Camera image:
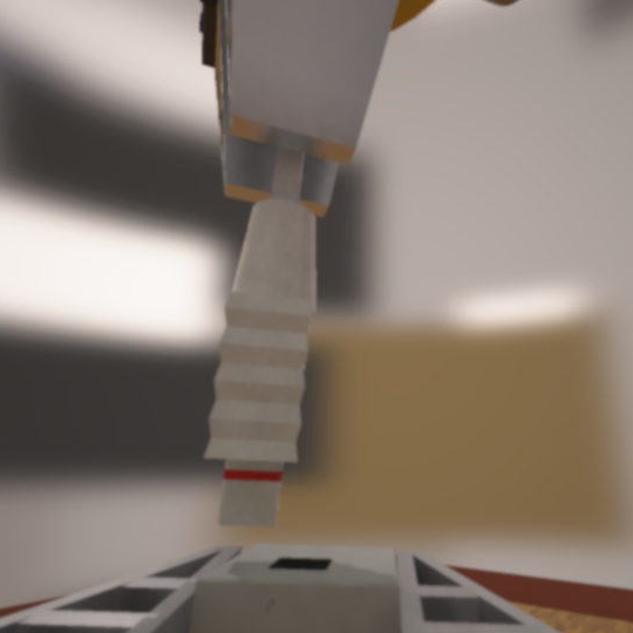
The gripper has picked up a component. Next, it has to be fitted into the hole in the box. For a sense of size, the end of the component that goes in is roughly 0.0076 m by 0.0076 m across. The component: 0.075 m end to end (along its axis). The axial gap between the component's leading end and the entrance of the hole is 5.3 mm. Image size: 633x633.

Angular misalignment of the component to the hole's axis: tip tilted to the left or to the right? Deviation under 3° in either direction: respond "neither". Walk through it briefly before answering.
Tip at [249, 520]
50 mm back along its center line: [286, 194]
If it were straight, that would be at [281, 206]
The difference has a component of 5.5 px to the right
At about 6.15 px/mm, that's 5.5 / 6.15 = 0.9 mm
Its tail end leans asin(0.9 / 50) = 1° that way, so its tip points to the left
Answer: neither
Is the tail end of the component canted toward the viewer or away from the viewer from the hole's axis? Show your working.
Tip at [249, 520]
50 mm back along its center line: [286, 194]
If it were straight, that would be at [281, 206]
The difference has a component of 13.8 px toward the viewer
At about 3.21 px/mm, that's 13.8 / 3.21 = 4.3 mm
Its tail end leans asin(4.3 / 50) = 5° that way, so its tip points away from the viewer
Answer: Toward
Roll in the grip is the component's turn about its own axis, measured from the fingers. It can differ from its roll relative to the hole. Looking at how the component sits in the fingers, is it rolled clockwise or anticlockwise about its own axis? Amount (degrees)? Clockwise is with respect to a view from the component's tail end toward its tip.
10° clockwise
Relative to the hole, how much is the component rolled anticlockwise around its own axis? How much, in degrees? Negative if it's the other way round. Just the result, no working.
12
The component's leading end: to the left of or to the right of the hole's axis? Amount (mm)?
7.6 mm left
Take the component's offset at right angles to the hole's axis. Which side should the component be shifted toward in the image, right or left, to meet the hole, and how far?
Right, 7.6 mm
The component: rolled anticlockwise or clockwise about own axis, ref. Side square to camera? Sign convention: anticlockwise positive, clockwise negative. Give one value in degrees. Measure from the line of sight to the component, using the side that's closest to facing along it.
-4
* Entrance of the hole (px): [301, 563]
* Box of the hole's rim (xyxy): [266, 557, 333, 570]
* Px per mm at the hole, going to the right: 7.3
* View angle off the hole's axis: 79°
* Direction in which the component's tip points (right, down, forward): [-0.06, 0.98, -0.21]
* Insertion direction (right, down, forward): [-0.03, 0.96, -0.28]
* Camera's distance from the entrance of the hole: 7.2 cm
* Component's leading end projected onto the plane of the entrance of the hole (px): [244, 562]
